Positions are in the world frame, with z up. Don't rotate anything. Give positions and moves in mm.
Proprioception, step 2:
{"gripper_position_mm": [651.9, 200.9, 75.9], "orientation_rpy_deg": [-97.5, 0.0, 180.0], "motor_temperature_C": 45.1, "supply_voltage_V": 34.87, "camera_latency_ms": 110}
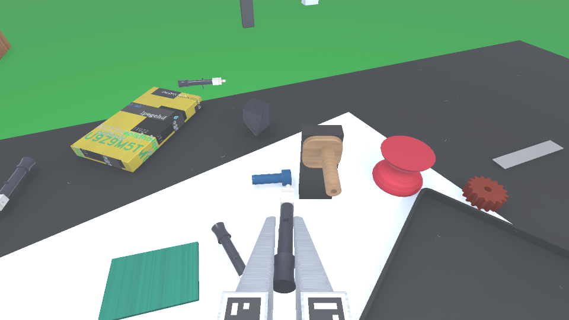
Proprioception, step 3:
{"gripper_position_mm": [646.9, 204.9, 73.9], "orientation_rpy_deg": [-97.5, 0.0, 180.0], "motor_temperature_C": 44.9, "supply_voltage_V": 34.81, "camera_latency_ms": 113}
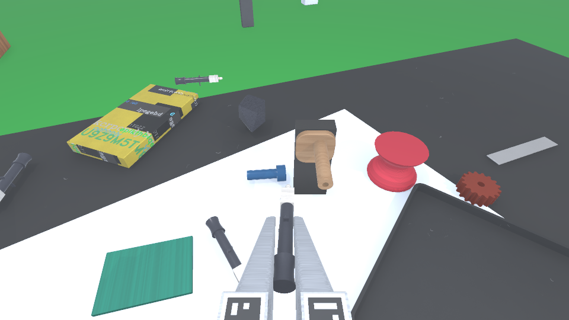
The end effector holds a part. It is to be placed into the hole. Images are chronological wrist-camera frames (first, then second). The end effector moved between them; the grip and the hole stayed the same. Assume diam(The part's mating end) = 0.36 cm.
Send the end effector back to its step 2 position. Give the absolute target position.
[651.9, 200.9, 75.9]
